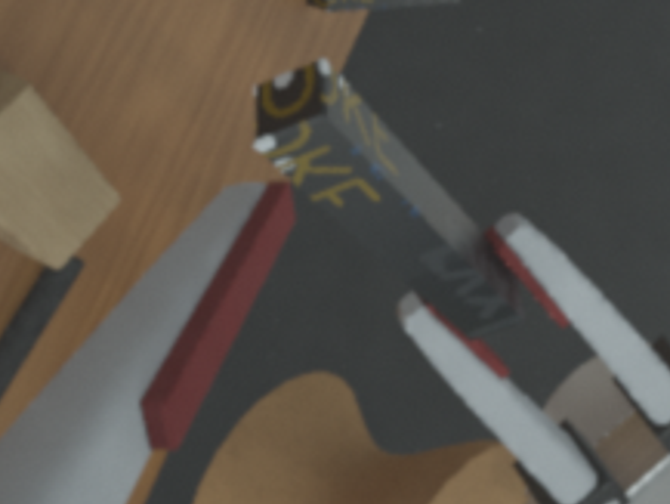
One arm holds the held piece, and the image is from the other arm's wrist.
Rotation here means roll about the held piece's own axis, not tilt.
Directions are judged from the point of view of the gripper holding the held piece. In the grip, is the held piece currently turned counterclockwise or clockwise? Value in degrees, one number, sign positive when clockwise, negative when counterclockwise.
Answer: -23
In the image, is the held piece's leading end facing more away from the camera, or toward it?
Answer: toward
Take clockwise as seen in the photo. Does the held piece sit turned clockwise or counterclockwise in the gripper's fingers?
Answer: clockwise
